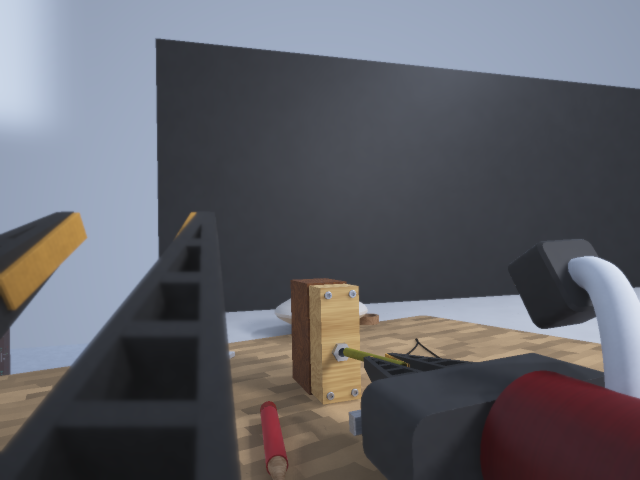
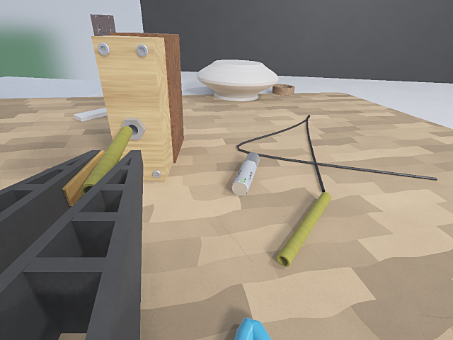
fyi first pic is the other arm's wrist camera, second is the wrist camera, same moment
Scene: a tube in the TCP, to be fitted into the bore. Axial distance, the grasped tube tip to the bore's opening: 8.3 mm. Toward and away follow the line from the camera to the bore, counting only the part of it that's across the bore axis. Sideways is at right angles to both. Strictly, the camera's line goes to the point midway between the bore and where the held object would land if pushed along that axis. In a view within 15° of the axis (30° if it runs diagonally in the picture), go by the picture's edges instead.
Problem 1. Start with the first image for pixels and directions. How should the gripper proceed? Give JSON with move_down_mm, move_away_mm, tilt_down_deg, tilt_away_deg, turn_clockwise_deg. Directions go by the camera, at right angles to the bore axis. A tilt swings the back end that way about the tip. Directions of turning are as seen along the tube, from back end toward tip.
{"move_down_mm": 1.8, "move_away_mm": 1.2, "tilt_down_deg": 8, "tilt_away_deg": -6, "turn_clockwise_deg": 0}
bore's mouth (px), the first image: (342, 352)
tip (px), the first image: (346, 352)
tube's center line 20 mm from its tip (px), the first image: (363, 356)
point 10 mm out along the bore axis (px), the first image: (348, 355)
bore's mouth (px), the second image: (132, 130)
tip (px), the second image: (126, 131)
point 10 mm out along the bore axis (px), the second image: (126, 136)
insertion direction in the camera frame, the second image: [0.00, -0.49, 0.87]
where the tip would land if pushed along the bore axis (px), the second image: (131, 126)
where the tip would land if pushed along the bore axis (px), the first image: (342, 349)
